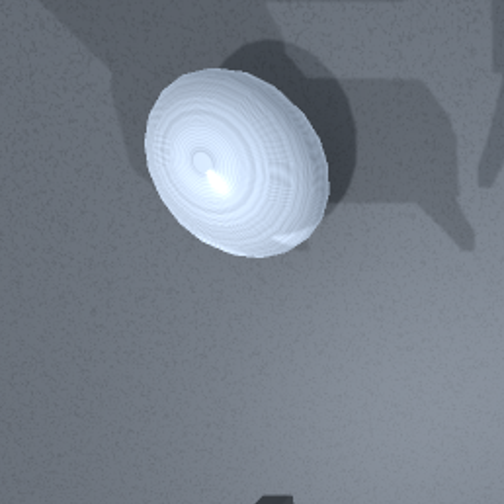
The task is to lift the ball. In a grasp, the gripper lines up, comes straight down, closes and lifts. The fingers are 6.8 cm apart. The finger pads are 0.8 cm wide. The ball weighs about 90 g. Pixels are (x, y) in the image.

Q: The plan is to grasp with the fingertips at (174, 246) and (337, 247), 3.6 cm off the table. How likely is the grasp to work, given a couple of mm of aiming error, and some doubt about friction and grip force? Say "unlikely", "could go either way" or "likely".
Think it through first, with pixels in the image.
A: Way in: clear.
The fingers overlap it by 1.8 cm from their tips.
They meet a corner or a slope.
That's too steep for friction to hold.
Answer: unlikely
